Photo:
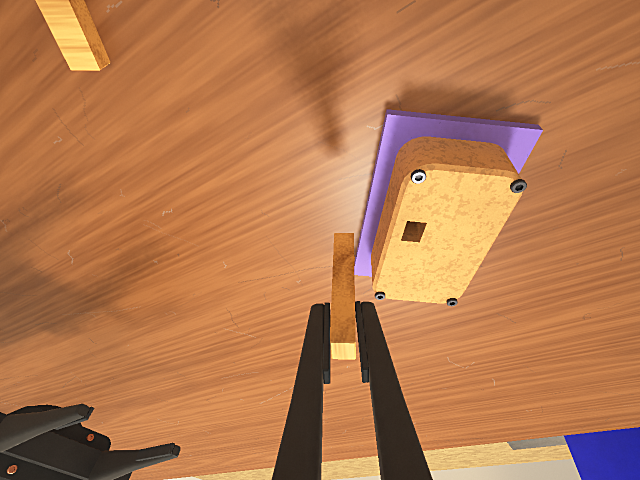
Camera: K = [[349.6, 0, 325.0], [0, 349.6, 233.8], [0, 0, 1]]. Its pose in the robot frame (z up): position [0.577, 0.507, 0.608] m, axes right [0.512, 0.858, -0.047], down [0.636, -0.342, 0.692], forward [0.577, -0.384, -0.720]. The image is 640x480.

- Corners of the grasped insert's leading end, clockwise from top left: (335, 233), (352, 232), (353, 250), (336, 250)
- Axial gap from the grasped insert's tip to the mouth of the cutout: 9.4 mm
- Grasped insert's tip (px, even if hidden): (344, 242)
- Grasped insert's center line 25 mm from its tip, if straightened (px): (343, 283)
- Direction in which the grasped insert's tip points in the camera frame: [0.05, -0.69, 0.72]
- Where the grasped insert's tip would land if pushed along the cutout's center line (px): (344, 228)
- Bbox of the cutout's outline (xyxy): [400, 220, 427, 242]
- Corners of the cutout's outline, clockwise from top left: (407, 220), (427, 222), (419, 242), (400, 240)
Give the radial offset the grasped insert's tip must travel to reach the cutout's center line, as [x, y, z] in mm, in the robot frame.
[18.2, 28.8, 0.0]
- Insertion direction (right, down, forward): [0.05, -0.69, 0.72]
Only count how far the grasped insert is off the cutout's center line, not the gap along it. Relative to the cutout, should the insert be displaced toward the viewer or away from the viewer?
Away from the viewer
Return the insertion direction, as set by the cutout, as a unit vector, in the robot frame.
[0.00, 0.00, -1.00]
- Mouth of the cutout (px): (413, 232)
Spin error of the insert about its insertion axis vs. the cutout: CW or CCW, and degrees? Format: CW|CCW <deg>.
CCW 8.8
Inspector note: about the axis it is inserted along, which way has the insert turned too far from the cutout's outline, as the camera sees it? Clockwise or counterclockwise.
counterclockwise
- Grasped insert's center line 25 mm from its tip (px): (343, 283)
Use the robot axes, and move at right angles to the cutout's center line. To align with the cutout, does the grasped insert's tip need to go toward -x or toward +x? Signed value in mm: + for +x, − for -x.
18.2
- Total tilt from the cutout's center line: 0.0 degrees
